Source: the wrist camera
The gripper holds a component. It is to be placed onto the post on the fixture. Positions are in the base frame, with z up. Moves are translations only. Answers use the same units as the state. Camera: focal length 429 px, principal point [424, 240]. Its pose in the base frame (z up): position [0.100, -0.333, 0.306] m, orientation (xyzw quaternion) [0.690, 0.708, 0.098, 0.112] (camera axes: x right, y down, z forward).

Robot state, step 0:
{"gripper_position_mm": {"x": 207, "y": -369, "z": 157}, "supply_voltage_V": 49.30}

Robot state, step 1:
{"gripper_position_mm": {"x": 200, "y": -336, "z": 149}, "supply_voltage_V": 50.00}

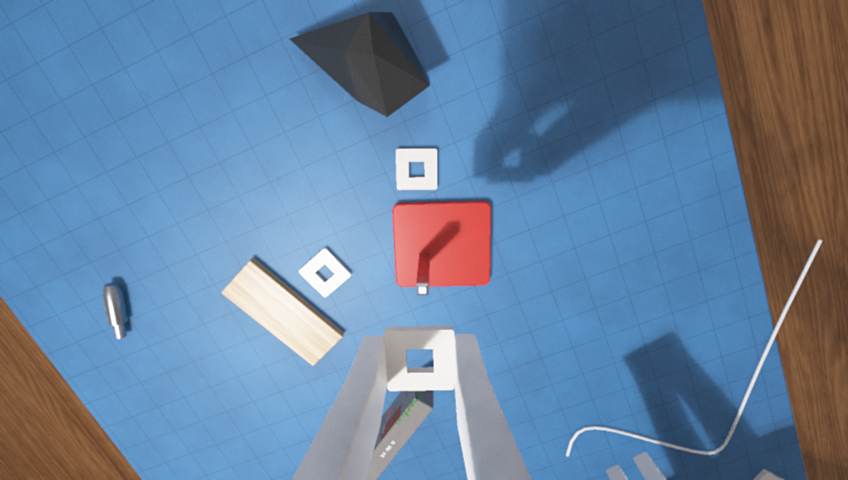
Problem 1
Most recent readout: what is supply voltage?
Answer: 50.00 V
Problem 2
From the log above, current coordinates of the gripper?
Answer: {"x": 200, "y": -336, "z": 149}
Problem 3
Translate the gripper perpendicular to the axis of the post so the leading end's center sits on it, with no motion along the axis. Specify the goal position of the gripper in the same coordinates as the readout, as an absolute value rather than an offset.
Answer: {"x": 205, "y": -337, "z": 149}
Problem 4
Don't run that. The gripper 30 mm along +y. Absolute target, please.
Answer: {"x": 200, "y": -306, "z": 149}
